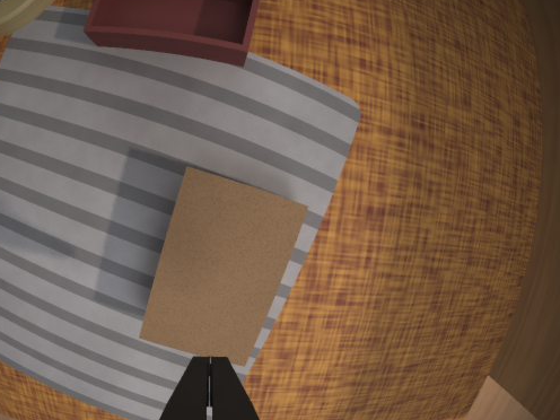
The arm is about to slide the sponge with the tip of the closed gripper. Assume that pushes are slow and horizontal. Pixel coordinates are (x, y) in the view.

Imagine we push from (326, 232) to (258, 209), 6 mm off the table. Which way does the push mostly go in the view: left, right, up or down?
left

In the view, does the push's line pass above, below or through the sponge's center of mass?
Above it

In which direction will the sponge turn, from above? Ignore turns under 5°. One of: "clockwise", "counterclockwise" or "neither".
counterclockwise
